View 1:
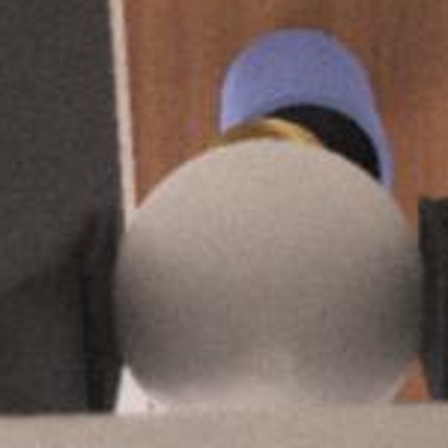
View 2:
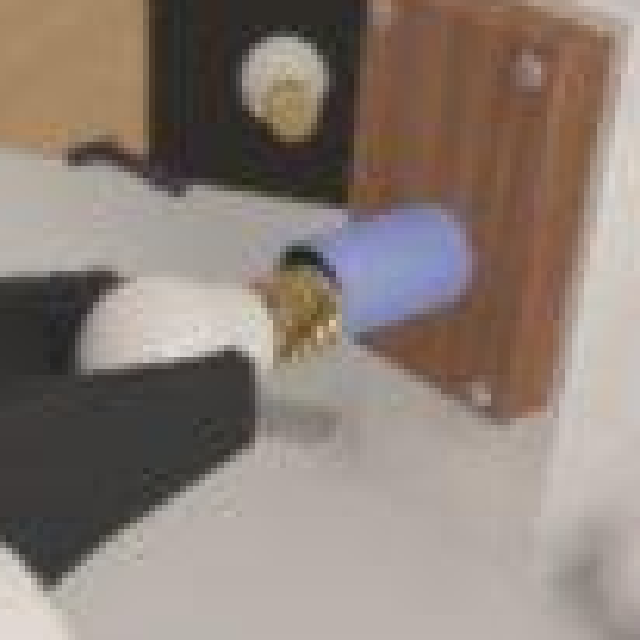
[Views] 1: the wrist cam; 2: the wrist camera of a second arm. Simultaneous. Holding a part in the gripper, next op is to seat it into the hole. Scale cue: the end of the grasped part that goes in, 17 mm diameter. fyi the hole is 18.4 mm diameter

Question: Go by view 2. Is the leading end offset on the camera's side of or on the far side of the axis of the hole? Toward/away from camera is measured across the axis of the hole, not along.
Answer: Camera's side
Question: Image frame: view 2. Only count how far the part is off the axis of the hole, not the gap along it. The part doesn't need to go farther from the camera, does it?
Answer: Yes, it does.
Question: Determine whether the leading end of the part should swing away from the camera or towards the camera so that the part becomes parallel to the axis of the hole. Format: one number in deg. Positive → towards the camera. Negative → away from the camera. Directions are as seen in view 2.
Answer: -1
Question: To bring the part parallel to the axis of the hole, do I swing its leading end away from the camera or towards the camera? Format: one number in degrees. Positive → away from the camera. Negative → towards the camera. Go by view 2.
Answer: 1
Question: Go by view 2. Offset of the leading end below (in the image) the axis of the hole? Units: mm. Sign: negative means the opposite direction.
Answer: 3
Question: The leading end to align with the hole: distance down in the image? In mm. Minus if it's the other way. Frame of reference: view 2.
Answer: -3
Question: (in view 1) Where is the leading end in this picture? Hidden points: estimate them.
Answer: (265, 183)
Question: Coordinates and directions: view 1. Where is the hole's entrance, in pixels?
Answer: (305, 177)
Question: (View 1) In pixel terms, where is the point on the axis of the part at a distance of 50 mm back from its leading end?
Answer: (271, 358)
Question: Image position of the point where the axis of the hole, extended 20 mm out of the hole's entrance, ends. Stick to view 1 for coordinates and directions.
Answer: (312, 237)
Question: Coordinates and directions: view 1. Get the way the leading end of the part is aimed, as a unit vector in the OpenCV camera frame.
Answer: [-0.02, -0.28, 0.96]
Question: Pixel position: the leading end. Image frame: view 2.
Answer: (314, 307)
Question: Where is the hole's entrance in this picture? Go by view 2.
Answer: (308, 294)
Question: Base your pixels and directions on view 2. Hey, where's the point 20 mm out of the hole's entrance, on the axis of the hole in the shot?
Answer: (226, 320)
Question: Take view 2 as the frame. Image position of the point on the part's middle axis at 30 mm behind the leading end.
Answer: (187, 352)
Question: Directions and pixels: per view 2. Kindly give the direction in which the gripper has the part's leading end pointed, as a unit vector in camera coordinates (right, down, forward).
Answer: [0.78, -0.37, 0.51]
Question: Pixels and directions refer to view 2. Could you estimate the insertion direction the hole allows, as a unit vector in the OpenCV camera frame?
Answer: [0.78, -0.34, 0.52]
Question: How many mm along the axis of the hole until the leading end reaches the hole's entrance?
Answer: 3 mm
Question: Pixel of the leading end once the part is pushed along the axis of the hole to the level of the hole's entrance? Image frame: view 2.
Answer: (324, 304)
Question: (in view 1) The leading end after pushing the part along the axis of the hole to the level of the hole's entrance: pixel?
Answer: (265, 176)
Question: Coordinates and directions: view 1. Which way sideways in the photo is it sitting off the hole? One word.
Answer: left
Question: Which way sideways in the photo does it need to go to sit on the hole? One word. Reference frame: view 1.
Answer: right
